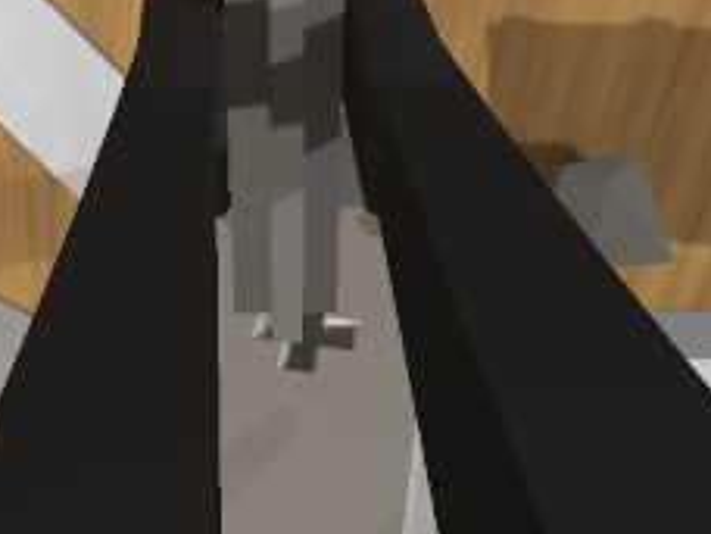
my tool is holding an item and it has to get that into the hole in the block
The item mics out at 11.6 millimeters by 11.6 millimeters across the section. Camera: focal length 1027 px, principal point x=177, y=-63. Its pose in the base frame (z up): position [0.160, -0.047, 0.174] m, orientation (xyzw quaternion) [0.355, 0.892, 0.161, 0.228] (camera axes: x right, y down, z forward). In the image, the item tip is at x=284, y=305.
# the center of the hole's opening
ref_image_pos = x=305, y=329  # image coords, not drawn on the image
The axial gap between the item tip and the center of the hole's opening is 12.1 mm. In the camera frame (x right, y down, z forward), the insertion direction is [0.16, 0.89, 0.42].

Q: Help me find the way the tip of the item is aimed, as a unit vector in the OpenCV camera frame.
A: [0.04, 0.91, 0.40]

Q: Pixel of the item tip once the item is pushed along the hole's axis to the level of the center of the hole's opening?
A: x=295, y=380

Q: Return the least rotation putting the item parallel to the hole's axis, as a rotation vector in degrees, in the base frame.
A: [-3, 2, 6]

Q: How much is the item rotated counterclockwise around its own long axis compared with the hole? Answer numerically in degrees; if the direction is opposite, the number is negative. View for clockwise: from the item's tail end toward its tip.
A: +16

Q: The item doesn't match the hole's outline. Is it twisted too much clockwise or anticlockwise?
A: anticlockwise

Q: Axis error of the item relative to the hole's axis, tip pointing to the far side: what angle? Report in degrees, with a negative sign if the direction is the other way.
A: -2

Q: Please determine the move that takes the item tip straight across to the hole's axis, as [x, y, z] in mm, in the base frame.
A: [0.3, -0.2, -7.9]

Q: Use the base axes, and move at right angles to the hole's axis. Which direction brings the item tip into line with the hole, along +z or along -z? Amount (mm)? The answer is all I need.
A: -z, 8 mm

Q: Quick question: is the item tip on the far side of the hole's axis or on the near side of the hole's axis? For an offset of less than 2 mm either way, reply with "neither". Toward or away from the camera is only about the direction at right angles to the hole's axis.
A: near side

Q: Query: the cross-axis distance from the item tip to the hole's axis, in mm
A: 8 mm
